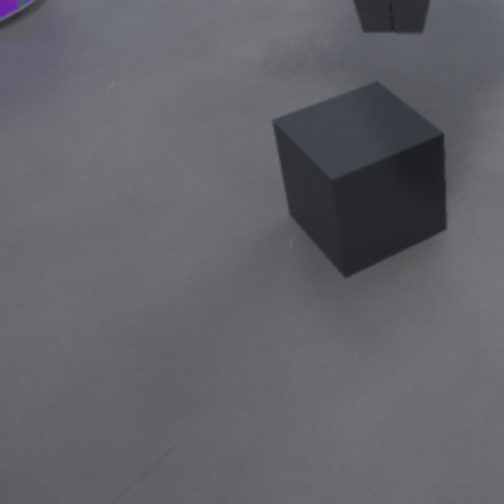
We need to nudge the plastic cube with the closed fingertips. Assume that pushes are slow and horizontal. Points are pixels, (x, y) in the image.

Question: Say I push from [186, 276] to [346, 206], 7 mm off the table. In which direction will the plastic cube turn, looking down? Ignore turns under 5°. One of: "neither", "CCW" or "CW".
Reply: neither
